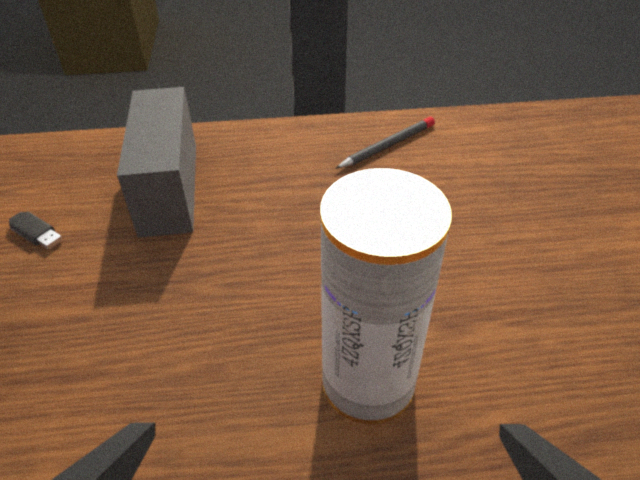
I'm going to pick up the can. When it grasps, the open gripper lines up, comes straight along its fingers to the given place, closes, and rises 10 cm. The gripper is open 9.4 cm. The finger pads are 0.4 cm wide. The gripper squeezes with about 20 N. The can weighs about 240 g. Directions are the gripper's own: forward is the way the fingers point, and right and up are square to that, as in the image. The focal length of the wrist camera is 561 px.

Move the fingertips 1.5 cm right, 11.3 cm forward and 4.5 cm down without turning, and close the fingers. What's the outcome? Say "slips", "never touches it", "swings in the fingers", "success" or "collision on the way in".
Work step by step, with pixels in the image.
Open fingertips: [261, 420] and [456, 420]
Their height above the table: 3.5 cm
Way in: clear.
Between the pads: nothing. They close 1.9 cm short of it.
Answer: never touches it
